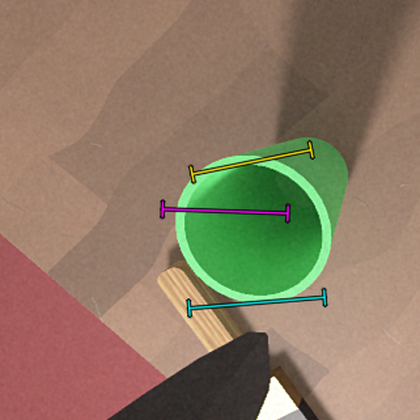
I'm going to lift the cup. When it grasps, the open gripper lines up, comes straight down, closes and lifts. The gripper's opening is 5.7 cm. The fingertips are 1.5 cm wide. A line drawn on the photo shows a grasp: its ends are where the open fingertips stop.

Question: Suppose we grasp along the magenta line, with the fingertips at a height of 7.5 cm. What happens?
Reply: It's held firmly, and lifts cleanly.
